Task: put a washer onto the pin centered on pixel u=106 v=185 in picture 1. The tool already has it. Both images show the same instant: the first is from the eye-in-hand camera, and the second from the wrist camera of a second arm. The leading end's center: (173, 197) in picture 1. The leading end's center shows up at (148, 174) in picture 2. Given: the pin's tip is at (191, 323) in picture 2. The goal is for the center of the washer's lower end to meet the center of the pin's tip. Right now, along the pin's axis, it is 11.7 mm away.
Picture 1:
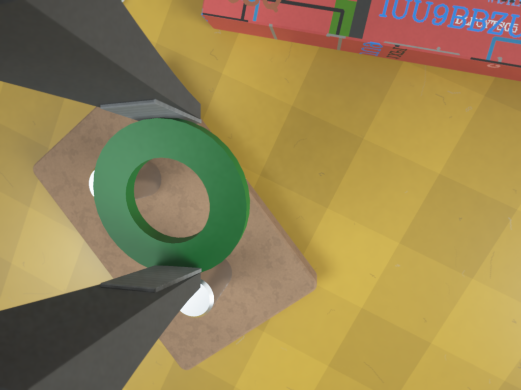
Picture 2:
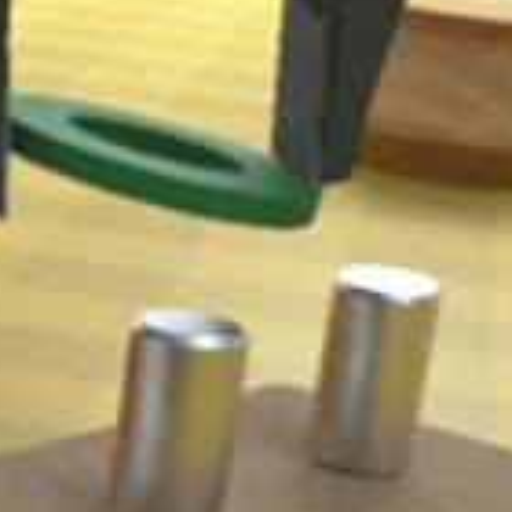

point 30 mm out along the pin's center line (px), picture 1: (27, 199)
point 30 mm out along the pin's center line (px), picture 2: (230, 62)
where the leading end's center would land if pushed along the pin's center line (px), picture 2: (135, 266)
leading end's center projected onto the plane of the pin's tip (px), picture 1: (189, 192)
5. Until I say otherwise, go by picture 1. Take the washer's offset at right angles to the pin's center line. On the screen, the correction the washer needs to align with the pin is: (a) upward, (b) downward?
(a) upward
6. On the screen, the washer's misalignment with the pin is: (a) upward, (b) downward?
(b) downward
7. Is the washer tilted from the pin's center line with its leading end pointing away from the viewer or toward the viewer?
toward
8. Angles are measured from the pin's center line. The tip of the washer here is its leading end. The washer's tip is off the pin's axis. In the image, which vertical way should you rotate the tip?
Down
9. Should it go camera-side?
No.
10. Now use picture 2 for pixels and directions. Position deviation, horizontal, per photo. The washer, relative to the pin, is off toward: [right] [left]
Left
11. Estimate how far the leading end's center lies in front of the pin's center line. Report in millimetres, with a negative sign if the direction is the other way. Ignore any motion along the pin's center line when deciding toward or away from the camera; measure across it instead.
-26.9
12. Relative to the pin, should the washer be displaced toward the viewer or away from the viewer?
Toward the viewer
